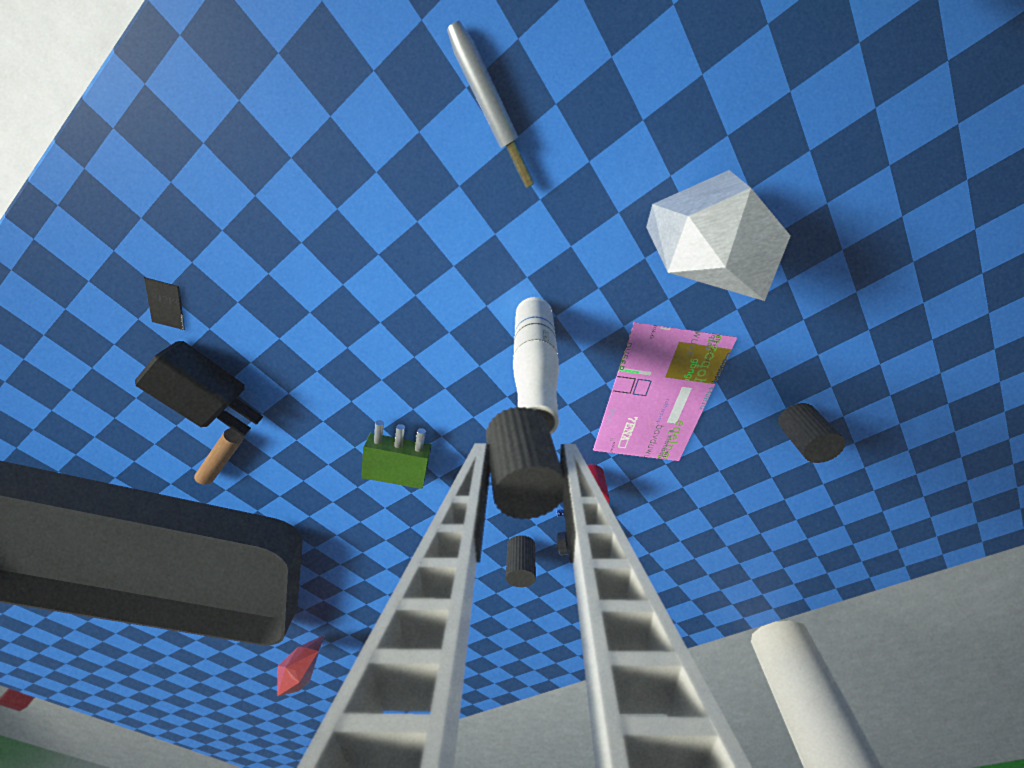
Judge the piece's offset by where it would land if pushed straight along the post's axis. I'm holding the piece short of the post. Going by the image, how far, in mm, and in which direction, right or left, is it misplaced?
6.9 mm, left

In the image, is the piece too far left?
Yes

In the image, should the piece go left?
No

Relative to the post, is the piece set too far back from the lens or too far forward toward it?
Too far back from the lens, 2.5 mm.

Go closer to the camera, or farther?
Closer.

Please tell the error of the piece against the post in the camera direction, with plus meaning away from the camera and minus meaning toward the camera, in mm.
+2.5 mm

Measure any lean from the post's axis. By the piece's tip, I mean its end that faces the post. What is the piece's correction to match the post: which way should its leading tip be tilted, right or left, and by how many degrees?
Right, 9 degrees

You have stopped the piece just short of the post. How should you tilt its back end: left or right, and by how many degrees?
Left, 9°

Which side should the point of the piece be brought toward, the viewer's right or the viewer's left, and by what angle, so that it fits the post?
The viewer's right, 9°
